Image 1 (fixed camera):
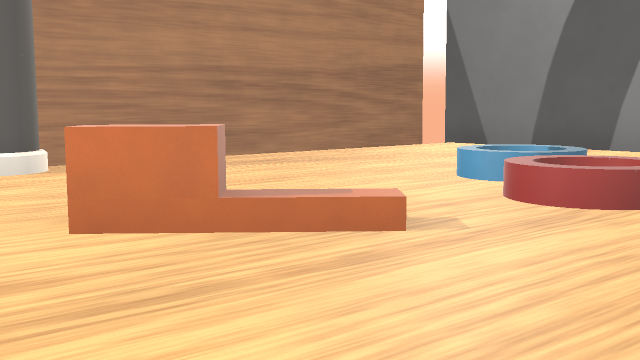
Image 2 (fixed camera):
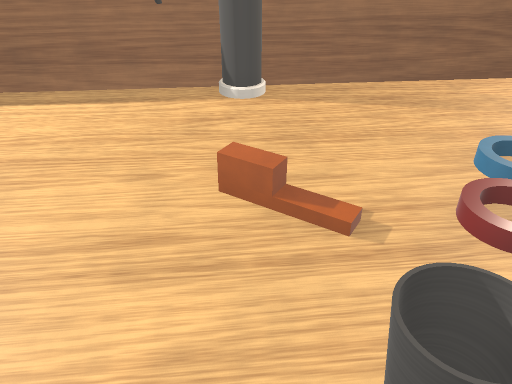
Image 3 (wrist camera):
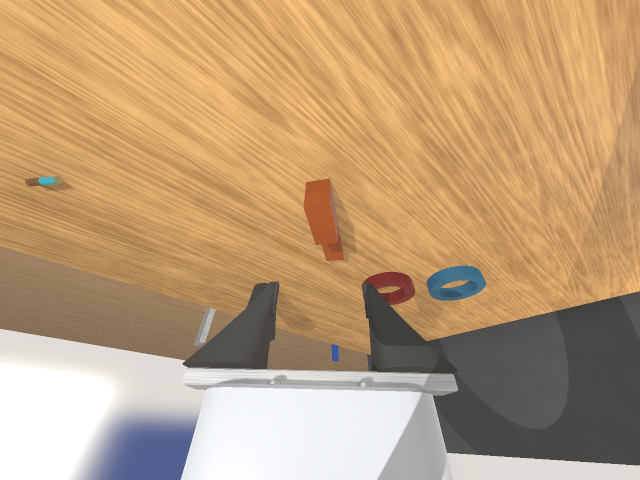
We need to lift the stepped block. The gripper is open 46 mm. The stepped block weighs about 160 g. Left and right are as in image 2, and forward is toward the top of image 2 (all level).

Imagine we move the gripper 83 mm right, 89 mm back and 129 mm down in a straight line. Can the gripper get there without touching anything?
Yes.
